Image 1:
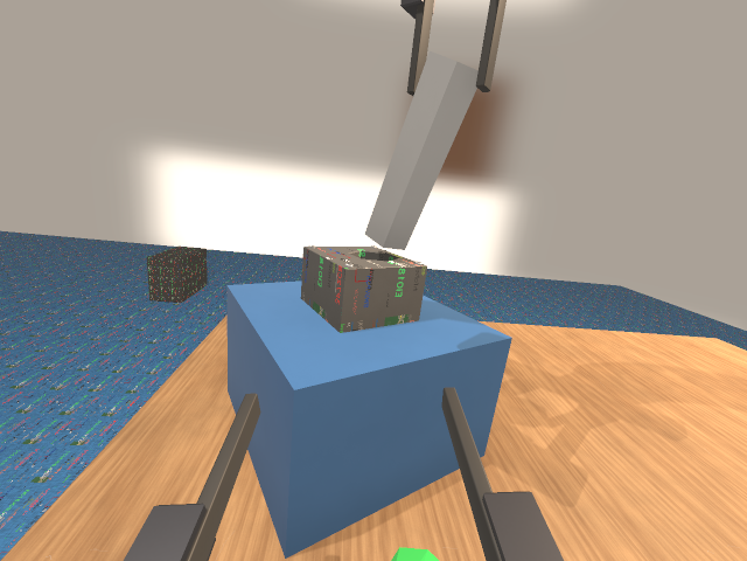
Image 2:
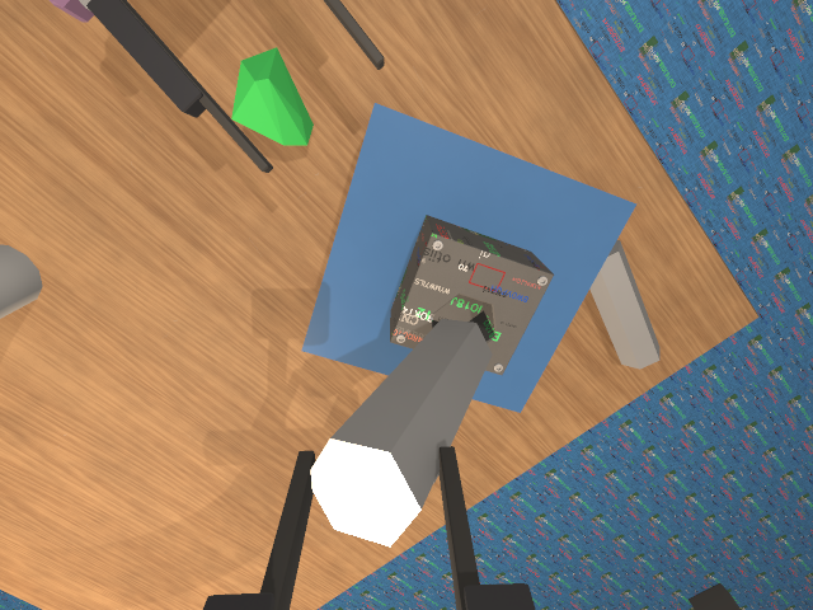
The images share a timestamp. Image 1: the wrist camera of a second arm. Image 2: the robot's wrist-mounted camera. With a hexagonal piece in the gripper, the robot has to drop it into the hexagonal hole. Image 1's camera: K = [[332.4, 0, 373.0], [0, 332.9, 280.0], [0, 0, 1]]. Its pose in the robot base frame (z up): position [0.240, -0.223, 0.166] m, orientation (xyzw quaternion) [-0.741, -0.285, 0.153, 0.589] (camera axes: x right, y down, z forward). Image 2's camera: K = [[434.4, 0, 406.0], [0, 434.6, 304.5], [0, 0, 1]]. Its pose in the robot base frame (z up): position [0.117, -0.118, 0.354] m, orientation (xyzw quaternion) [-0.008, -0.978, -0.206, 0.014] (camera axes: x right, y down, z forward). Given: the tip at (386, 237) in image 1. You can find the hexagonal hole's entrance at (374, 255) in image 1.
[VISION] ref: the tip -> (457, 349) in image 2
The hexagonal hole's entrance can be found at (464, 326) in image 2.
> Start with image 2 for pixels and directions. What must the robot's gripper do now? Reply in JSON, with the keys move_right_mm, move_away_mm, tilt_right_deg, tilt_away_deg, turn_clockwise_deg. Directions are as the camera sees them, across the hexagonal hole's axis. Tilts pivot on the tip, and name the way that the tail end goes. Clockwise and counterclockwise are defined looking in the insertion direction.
{"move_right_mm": 7.8, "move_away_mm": -4.8, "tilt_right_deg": 19, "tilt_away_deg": 14, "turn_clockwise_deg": 20}
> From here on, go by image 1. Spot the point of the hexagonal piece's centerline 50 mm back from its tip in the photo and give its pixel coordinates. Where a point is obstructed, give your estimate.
(408, 182)
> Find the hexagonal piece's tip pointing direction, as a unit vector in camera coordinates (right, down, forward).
[-0.32, 0.77, 0.55]
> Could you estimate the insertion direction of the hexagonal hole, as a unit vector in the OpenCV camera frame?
[-0.11, 0.96, 0.26]
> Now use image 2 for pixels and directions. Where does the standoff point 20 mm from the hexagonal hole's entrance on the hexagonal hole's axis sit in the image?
(469, 341)
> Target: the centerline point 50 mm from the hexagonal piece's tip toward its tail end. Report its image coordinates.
(433, 385)
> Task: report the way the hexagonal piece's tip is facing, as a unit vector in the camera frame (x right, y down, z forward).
[0.35, -0.26, 0.90]
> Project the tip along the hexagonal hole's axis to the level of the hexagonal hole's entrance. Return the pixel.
(454, 336)
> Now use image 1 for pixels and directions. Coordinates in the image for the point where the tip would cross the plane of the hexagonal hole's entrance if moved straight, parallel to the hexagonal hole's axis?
(384, 256)
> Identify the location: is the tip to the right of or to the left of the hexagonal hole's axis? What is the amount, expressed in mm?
right, 8.9 mm
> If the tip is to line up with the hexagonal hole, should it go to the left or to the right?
left
